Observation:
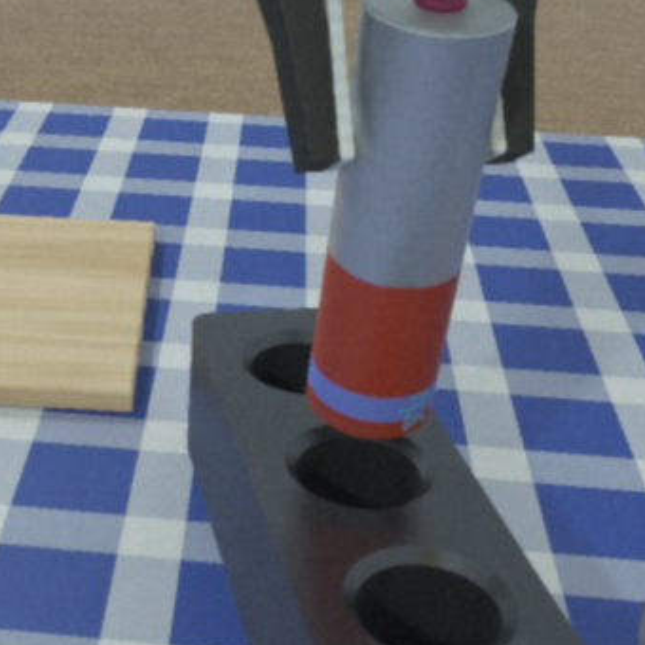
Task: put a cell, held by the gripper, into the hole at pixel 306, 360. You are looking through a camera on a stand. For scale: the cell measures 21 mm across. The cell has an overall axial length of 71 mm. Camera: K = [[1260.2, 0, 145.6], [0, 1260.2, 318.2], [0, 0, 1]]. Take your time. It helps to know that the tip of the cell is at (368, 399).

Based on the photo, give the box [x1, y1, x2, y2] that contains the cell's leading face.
[306, 361, 430, 440]

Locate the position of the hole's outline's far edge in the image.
(310, 334)

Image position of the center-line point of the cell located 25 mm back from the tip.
(390, 276)

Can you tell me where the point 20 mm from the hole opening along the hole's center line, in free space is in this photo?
(315, 268)

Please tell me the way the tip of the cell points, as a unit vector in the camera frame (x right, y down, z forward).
[-0.04, 0.81, 0.58]

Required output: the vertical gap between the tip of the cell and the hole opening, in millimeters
10.4

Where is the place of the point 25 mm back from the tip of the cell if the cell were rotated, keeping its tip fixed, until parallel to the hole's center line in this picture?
(384, 266)

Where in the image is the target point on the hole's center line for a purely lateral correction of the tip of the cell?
(311, 313)

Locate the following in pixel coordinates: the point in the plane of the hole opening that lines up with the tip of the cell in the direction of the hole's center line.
(361, 450)

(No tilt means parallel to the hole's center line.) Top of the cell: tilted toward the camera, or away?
Toward

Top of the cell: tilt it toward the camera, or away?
Away

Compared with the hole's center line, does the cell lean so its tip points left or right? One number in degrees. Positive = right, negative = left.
-2

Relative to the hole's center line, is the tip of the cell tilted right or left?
left

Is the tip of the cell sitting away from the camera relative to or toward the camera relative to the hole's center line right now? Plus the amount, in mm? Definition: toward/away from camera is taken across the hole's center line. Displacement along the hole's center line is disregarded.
28.9 mm toward

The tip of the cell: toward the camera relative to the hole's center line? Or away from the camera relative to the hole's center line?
toward

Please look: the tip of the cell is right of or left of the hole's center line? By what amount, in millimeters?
11.7 mm right
